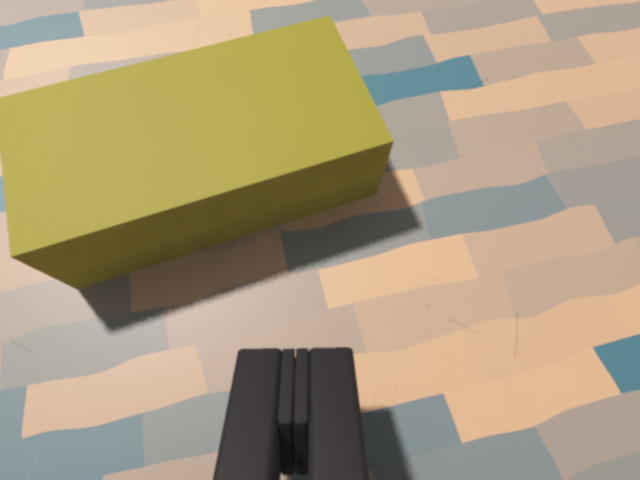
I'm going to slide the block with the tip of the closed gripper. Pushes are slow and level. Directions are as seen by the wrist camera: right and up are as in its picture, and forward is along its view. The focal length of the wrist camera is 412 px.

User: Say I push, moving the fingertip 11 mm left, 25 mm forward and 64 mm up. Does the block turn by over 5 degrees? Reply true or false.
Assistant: true

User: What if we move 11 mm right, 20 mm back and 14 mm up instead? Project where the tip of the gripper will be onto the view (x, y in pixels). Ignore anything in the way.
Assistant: (354, 329)
